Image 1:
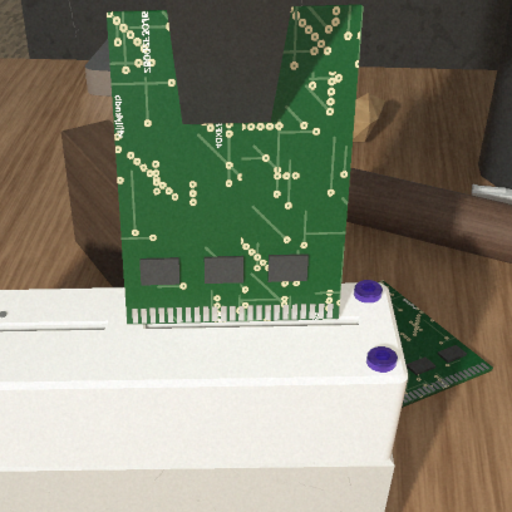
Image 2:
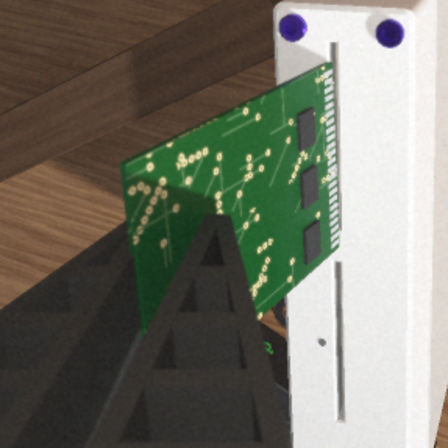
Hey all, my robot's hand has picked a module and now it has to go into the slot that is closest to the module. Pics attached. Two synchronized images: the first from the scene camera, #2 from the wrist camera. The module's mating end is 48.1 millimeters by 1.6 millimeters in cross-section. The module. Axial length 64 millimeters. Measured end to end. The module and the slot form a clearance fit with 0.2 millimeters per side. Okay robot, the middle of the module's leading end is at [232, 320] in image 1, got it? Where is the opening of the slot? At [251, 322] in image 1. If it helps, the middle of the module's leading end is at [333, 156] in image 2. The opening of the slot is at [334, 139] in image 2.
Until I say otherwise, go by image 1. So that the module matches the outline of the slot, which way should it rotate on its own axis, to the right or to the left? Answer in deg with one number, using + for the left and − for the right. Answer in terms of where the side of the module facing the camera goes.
1
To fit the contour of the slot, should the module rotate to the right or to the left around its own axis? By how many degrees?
1° left
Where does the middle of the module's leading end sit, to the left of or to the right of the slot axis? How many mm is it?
4.3 mm left
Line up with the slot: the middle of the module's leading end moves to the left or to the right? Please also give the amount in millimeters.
4.3 mm right
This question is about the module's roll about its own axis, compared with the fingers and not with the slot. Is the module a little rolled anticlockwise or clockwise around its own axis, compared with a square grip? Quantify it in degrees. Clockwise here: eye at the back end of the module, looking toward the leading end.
1° anticlockwise
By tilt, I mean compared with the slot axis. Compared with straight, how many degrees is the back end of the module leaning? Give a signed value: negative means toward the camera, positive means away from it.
+15°
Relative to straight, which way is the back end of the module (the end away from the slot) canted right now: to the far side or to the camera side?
Far side
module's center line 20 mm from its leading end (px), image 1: [233, 236]
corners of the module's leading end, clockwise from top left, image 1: [129, 321], [335, 316], [336, 319], [129, 325]
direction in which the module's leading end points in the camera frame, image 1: [0.02, 0.83, 0.56]
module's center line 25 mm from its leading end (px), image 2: [272, 199]
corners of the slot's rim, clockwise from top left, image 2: [328, 42], [336, 42], [340, 230], [332, 229]
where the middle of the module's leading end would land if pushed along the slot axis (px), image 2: [334, 156]
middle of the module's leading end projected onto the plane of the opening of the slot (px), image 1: [232, 322]
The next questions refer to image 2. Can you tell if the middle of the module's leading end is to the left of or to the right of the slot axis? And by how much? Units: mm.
0.1 mm left
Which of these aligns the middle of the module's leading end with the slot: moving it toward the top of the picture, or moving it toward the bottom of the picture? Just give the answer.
up
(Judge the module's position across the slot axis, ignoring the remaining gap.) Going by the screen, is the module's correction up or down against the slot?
The correction is up on the screen.
